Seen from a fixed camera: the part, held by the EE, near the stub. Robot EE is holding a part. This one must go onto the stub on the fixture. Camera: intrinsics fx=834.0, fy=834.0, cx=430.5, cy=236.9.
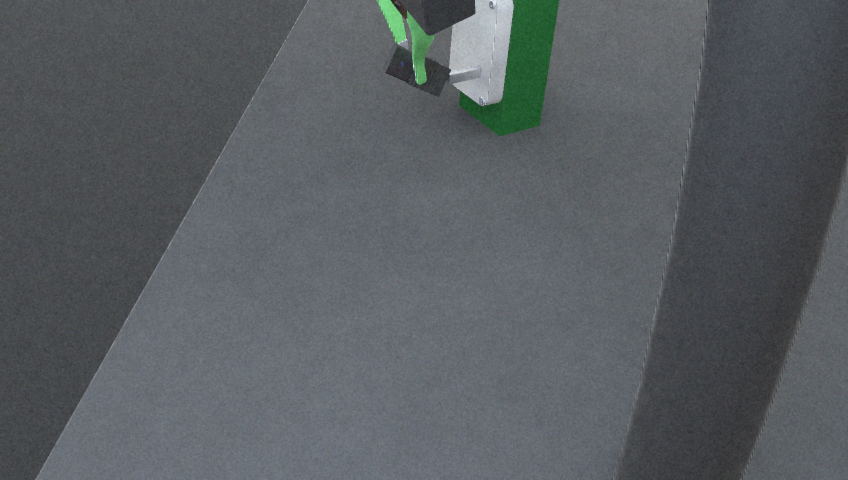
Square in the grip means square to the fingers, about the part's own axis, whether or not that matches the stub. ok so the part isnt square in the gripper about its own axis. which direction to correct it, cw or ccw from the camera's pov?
cw
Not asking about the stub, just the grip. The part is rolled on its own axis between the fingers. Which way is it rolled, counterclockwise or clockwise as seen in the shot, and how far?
Counterclockwise, 20°
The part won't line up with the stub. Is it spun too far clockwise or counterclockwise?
It's spun 9° too far counterclockwise.
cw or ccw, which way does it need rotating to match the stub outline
cw
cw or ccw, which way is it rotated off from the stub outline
ccw
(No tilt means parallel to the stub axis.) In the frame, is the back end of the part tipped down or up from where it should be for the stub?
up
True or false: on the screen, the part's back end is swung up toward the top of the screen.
True
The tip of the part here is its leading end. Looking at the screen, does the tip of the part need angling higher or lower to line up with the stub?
Higher
